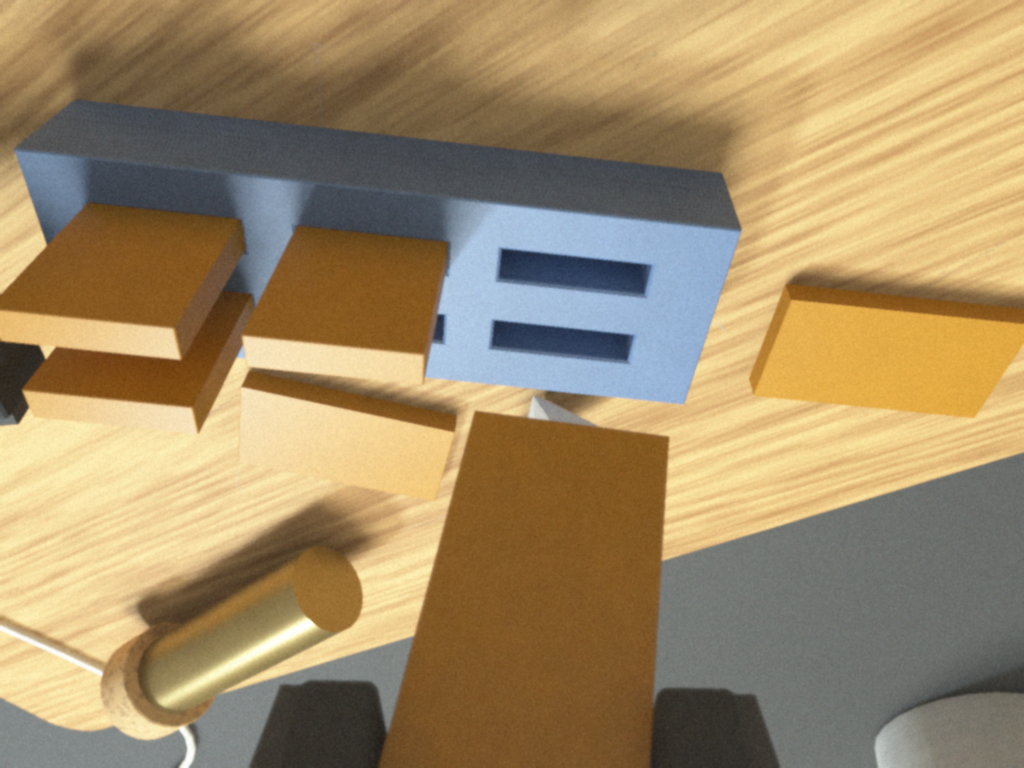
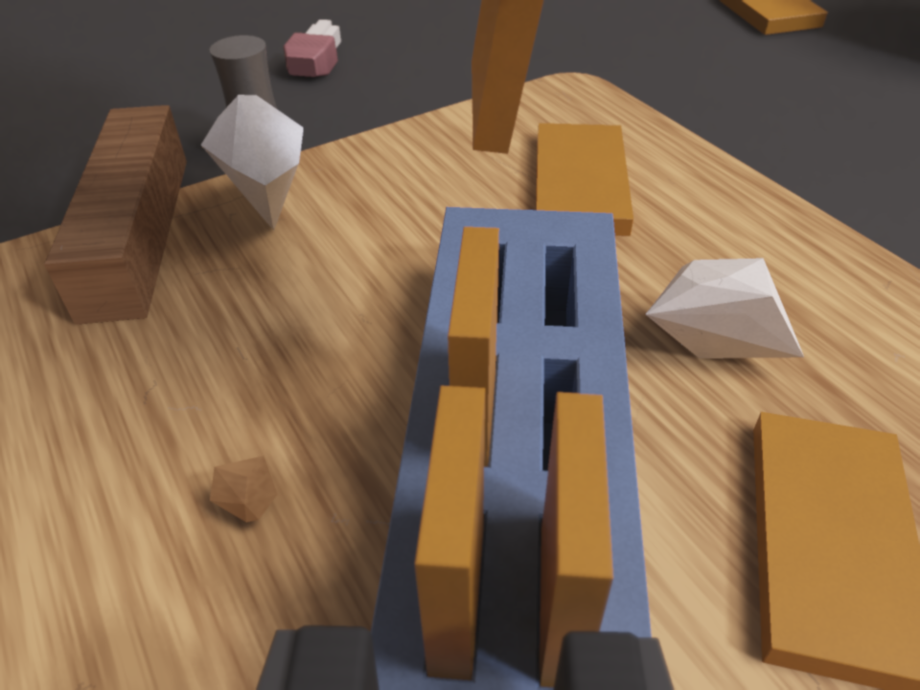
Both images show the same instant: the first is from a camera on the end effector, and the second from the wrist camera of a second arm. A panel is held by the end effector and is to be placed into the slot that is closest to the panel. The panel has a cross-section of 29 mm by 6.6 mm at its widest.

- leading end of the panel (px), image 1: (569, 435)
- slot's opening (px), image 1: (574, 273)
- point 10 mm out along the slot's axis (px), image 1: (575, 302)
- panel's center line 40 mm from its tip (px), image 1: (525, 703)
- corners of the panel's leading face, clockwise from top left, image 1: (474, 409), (669, 435), (663, 461), (476, 435)
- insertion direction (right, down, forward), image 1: [0.05, -0.65, 0.76]
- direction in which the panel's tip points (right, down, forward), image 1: [0.18, -0.75, 0.64]
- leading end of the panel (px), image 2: (488, 105)
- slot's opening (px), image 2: (487, 278)
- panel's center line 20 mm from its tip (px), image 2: (507, 8)
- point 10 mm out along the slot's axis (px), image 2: (488, 245)
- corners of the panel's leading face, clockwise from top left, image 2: (471, 61), (502, 65), (507, 154), (472, 150)
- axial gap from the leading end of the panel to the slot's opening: 45.5 mm
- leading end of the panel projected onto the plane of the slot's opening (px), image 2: (486, 282)
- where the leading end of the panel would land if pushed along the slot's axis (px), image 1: (567, 271)
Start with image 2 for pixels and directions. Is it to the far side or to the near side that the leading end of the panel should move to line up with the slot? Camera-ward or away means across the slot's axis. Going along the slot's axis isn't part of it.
far side
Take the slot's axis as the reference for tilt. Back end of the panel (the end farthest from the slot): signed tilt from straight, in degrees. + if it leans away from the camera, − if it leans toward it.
-7.3°
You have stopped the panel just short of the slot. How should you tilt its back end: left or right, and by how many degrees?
Left, 8.9°
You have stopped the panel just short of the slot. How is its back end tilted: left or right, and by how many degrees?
Right, 8.9°
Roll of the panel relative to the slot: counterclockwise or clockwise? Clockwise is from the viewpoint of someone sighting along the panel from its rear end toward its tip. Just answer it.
counterclockwise
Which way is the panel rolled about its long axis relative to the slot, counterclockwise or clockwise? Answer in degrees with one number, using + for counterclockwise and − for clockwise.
5.4
